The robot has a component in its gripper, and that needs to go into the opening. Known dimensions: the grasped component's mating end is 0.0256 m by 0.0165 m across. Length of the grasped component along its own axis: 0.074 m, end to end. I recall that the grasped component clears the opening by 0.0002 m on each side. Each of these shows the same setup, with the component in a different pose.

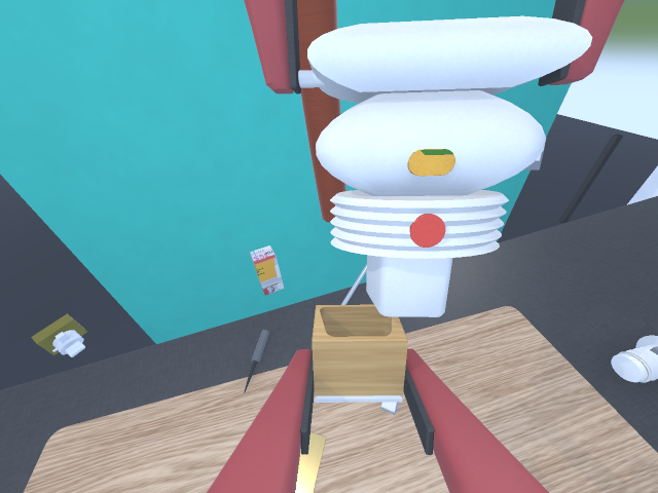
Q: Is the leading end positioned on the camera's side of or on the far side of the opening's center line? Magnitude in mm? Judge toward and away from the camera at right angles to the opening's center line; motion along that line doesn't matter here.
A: far side, 3.6 mm
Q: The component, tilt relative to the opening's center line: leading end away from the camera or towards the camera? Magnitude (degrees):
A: 0°
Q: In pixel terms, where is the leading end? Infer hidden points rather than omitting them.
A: (406, 303)
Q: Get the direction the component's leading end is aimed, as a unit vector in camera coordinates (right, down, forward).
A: [0.02, 0.94, 0.33]

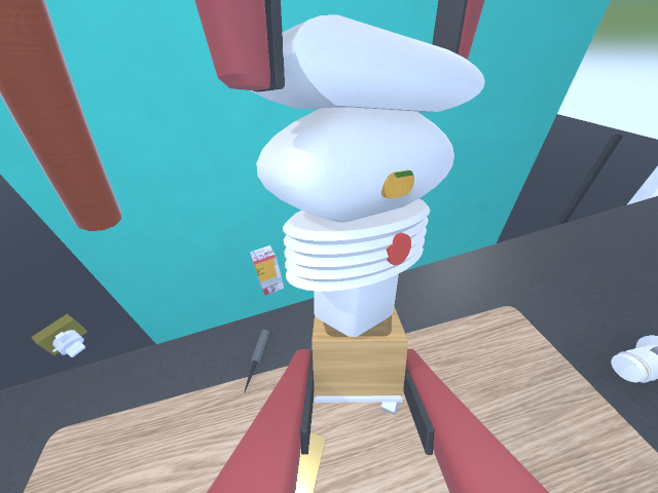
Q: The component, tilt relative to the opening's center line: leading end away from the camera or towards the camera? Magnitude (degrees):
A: away, 5°
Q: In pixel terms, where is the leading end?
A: (357, 313)
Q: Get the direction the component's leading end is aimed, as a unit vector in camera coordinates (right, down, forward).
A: [-0.01, 0.91, 0.42]

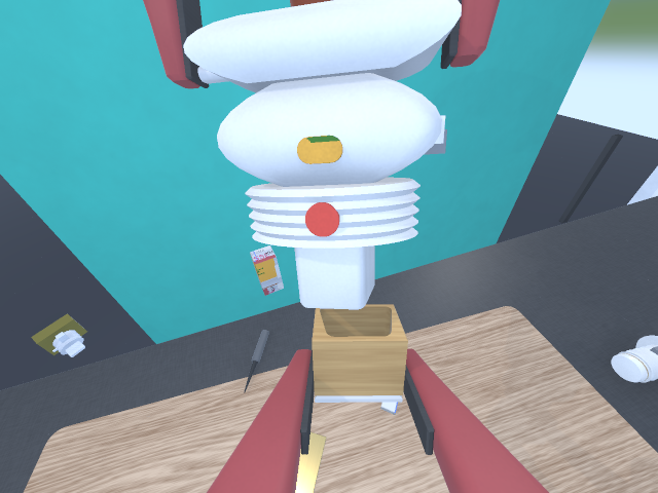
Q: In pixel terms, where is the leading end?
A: (335, 295)
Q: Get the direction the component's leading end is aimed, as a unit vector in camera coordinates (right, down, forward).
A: [0.06, 0.94, 0.33]

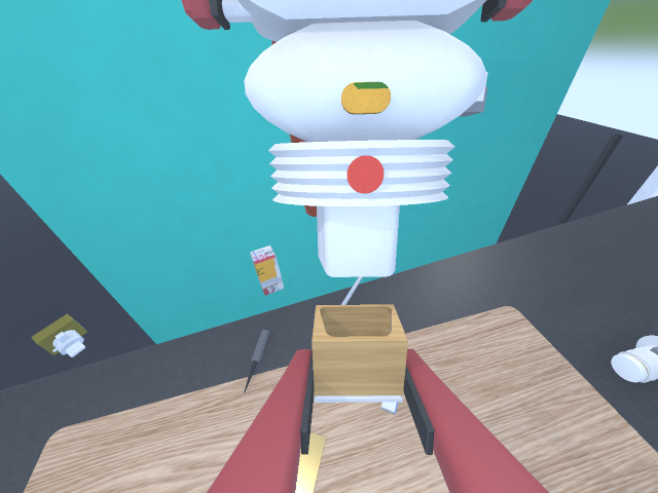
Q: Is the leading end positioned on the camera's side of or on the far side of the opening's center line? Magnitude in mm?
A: 0.0 mm
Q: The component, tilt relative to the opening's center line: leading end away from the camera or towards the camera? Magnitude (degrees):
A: 0°
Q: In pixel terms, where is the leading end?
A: (358, 265)
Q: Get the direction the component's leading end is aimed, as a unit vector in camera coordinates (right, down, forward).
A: [0.02, 0.94, 0.33]

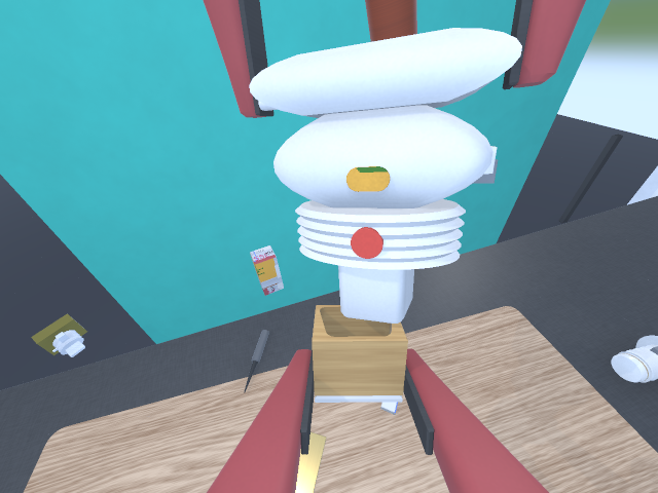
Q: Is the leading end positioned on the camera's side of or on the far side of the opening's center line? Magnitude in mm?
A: far side, 4.1 mm
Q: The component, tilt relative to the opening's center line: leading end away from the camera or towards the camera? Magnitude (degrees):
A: away, 3°
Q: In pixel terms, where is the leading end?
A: (373, 306)
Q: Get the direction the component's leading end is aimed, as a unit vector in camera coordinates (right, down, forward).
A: [0.06, 0.93, 0.37]
